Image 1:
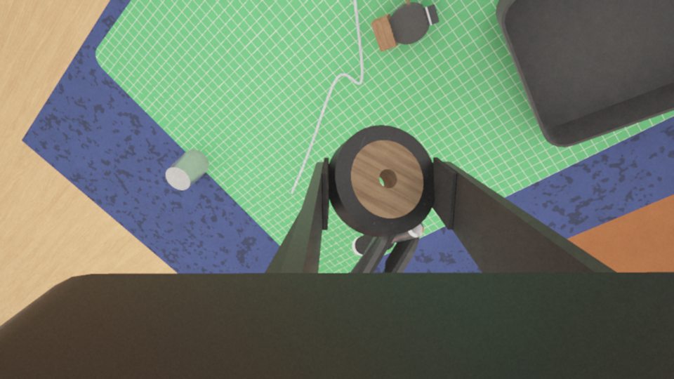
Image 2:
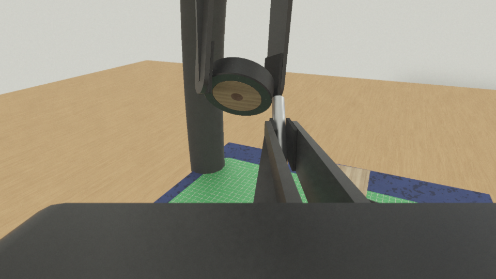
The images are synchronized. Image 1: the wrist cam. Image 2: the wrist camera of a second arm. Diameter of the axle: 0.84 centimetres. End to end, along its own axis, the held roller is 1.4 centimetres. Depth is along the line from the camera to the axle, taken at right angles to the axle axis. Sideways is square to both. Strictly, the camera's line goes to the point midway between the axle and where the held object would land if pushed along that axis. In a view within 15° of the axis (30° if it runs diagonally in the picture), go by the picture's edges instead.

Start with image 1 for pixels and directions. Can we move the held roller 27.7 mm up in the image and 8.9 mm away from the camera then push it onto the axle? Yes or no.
No. That move goes the wrong way. Swing the held roller's tail end 6 degrees up in the image and 9 degrees toward the camera, pivoting on its leading end. Shift the held roller 27.7 mm down in the image and 8.9 mm away from the camera. Then guide it straight on.
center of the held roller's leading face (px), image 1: (375, 184)
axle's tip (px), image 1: (416, 228)
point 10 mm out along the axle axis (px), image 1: (423, 225)
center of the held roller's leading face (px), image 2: (236, 97)
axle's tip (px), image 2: (277, 97)
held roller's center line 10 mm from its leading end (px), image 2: (239, 85)
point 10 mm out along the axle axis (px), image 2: (277, 84)
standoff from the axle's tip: 5.9 mm
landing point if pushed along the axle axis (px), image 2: (236, 104)
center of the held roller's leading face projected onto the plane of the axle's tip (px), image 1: (372, 187)

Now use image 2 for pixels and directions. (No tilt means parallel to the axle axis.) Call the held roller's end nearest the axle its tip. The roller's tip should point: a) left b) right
b

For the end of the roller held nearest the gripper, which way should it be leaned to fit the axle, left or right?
left

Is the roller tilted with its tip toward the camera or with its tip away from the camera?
It's tilted 4° with its tip toward the camera.
